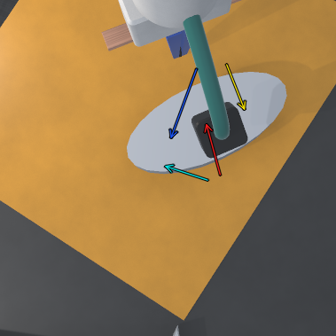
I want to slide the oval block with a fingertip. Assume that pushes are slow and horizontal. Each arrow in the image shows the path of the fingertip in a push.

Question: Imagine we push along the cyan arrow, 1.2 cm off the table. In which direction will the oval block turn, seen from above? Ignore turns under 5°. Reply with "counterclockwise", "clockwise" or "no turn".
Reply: clockwise

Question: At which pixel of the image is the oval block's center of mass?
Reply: (206, 124)

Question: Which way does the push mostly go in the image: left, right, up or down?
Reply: left

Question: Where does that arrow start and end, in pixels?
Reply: From (207, 180) to (165, 166)
